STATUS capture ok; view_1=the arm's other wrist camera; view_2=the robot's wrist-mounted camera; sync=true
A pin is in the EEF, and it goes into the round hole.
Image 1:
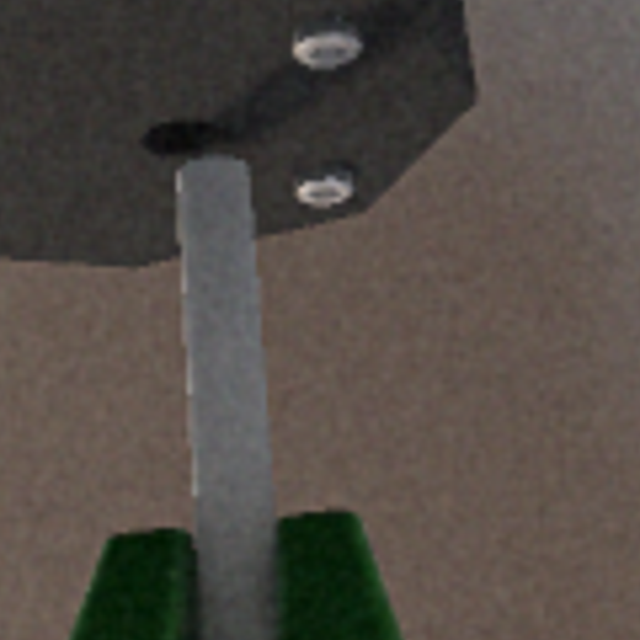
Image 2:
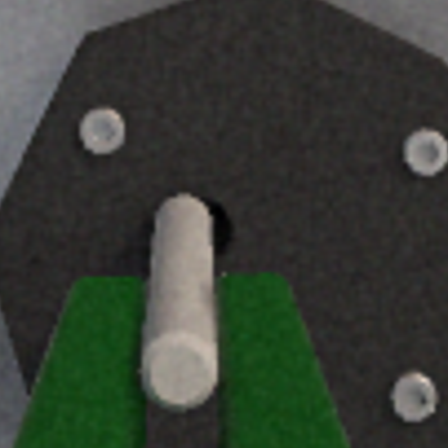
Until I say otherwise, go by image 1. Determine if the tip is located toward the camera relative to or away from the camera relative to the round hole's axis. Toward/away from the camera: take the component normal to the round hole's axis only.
away
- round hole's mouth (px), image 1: x=183, y=139
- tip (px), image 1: x=212, y=163
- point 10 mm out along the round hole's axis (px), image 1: x=190, y=263
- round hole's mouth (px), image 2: x=202, y=231
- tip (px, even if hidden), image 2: x=183, y=221
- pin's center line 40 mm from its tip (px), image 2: x=179, y=360
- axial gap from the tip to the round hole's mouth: 1.7 mm
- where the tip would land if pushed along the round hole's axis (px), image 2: x=183, y=217
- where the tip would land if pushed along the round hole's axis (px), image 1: x=210, y=143
